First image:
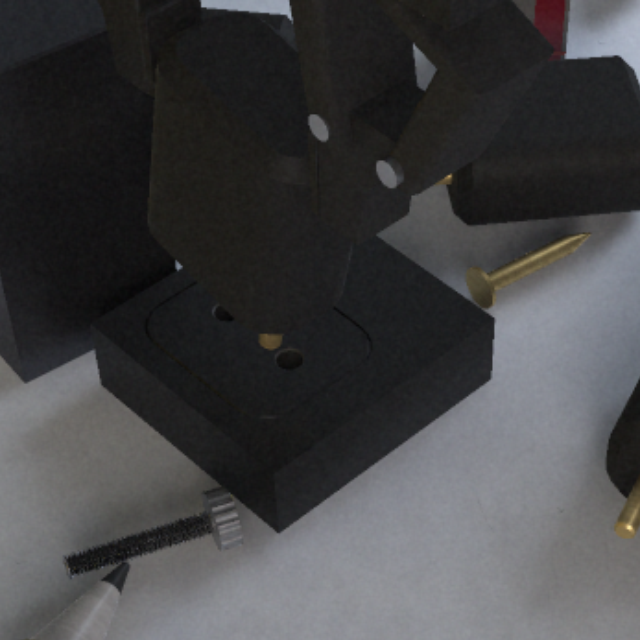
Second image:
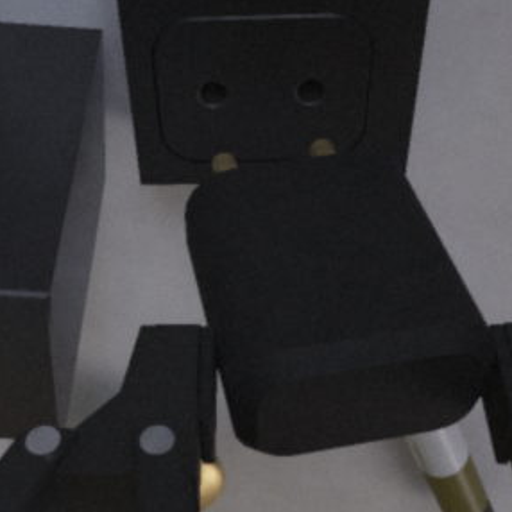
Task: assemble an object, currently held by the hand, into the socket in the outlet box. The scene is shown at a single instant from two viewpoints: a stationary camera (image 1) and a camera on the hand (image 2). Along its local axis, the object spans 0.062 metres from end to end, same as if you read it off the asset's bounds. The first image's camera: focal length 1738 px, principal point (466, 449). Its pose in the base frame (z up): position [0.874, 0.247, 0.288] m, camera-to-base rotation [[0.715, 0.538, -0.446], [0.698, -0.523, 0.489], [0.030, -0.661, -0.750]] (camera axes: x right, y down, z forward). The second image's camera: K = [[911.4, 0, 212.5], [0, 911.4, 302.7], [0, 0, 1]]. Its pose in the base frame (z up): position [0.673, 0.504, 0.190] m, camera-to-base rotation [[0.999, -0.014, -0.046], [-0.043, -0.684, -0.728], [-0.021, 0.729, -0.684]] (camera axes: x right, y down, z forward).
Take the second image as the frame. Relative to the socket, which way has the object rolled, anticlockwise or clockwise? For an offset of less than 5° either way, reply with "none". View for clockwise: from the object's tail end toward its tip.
none
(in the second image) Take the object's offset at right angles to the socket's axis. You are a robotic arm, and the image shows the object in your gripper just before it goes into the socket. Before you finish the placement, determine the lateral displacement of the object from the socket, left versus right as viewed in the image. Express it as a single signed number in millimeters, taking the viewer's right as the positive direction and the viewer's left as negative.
+1.5 mm
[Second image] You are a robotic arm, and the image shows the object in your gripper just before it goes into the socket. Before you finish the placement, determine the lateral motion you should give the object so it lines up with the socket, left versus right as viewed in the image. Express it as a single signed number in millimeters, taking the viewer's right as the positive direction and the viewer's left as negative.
-1.5 mm
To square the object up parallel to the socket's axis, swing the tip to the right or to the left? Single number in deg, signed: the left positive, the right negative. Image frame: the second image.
-11.9
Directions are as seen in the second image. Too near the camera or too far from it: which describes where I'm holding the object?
Too far from it.
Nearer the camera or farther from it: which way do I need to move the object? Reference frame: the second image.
Nearer the camera.
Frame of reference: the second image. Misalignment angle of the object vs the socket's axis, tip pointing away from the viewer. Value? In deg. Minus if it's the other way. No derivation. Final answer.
0.6
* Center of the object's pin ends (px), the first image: (238, 310)
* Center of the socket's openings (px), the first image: (257, 334)
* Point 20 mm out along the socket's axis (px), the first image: (251, 261)
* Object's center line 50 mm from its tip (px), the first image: (261, 132)
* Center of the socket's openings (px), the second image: (261, 93)
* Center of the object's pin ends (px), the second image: (271, 153)
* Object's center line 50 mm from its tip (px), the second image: (346, 346)
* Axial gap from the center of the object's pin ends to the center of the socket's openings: 11.8 mm
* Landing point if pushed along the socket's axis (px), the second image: (270, 117)
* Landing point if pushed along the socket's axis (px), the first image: (242, 352)
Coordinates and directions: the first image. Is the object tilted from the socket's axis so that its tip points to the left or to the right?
Left
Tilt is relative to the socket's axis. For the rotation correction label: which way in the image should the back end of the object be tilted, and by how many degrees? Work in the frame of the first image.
Left, 7.9°
